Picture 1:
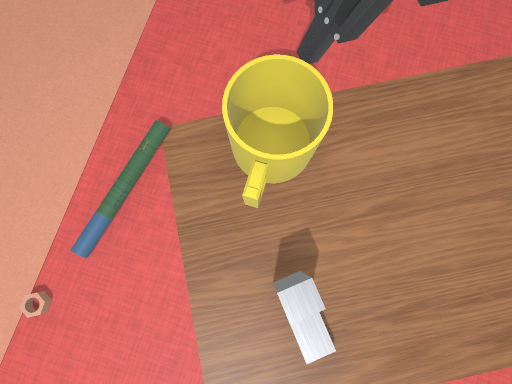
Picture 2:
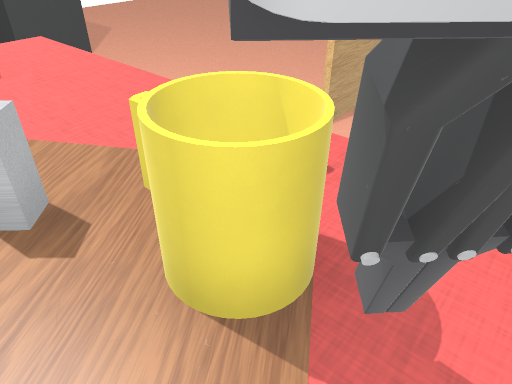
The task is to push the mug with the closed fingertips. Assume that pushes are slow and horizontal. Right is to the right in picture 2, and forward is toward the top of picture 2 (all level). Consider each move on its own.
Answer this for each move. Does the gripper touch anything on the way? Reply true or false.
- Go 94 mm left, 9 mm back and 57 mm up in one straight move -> false
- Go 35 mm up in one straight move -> false
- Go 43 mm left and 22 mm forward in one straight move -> true
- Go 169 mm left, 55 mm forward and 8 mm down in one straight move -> true
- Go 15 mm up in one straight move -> false
